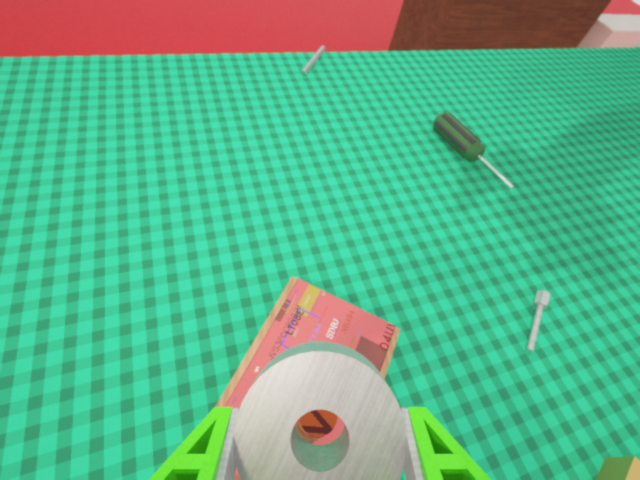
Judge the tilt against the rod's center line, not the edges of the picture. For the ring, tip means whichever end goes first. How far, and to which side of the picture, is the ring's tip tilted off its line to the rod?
8° to the right
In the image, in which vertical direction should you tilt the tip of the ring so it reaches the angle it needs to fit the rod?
Down
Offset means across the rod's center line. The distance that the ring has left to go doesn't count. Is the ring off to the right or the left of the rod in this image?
The left
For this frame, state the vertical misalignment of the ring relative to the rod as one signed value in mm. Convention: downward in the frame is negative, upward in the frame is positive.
-4 mm
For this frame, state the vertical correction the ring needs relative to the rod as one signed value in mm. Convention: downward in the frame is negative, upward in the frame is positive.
+4 mm
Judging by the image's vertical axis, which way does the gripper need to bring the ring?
Up
